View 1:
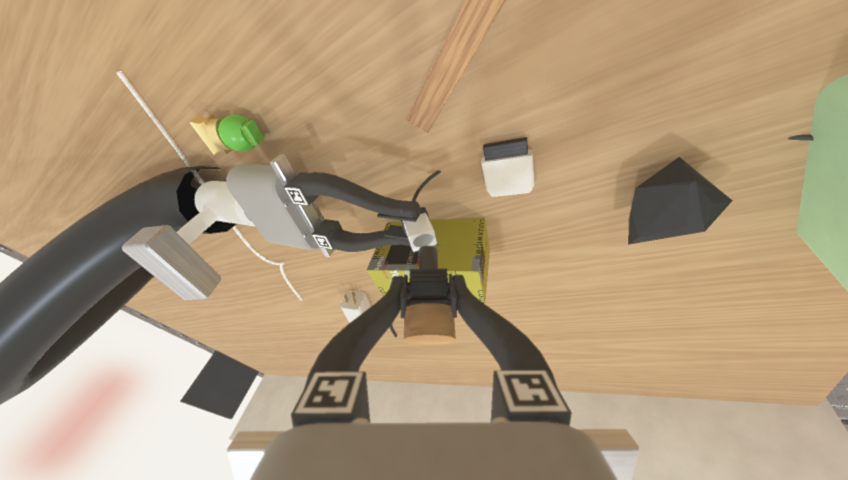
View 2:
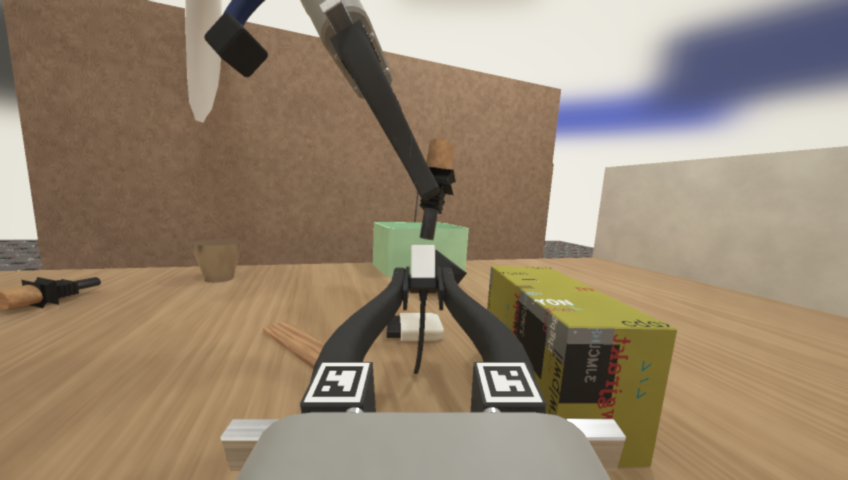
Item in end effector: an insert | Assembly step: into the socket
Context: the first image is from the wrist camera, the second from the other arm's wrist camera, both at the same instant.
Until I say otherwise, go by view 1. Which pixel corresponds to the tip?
(428, 249)

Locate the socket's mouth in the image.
(423, 240)

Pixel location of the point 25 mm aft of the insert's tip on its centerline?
(428, 282)

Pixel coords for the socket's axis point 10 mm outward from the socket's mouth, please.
(427, 250)

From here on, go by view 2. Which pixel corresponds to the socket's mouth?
(423, 249)

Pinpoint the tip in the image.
(426, 239)

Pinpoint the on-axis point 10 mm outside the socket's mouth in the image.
(423, 234)

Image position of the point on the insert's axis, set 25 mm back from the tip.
(432, 201)

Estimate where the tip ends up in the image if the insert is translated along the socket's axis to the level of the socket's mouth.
(426, 249)

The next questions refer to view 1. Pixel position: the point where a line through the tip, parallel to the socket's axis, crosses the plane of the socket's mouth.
(425, 242)

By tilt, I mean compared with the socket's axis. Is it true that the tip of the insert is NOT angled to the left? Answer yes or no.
yes

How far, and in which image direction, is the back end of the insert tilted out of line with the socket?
17° to the left

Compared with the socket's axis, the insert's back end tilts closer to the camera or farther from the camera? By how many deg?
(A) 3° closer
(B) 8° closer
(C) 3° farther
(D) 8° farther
D

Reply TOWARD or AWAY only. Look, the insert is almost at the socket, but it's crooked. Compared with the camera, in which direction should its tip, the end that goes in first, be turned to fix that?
AWAY

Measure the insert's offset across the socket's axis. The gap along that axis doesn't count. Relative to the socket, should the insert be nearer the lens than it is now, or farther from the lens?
Nearer

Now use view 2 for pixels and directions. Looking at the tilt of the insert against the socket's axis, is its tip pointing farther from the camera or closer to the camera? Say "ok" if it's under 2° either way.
Farther

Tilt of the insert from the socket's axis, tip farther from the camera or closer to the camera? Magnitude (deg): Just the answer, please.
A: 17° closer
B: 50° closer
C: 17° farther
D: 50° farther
C
